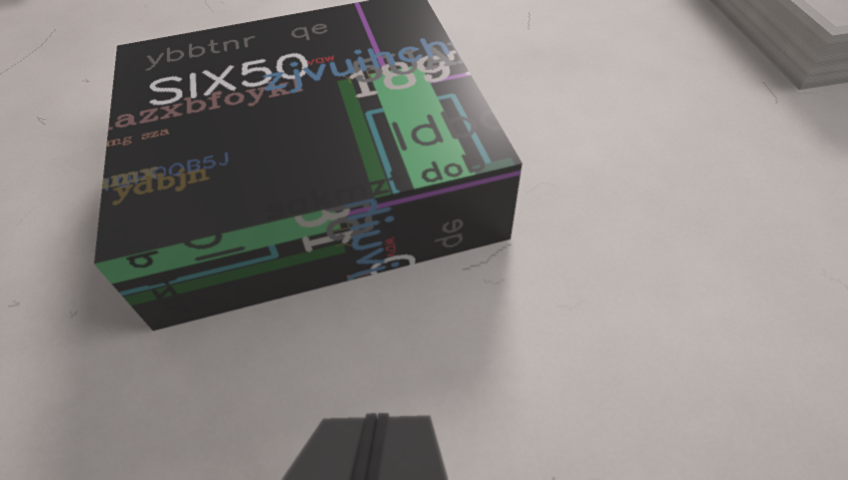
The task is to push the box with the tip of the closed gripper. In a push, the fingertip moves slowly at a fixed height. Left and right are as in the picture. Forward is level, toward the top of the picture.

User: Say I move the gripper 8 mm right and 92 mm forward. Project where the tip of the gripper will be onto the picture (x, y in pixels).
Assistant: [425, 104]

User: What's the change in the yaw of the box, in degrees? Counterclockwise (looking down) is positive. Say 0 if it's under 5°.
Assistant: 30

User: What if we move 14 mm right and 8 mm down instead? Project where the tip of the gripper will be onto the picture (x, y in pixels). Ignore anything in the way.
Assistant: [460, 461]

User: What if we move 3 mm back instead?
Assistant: [378, 470]
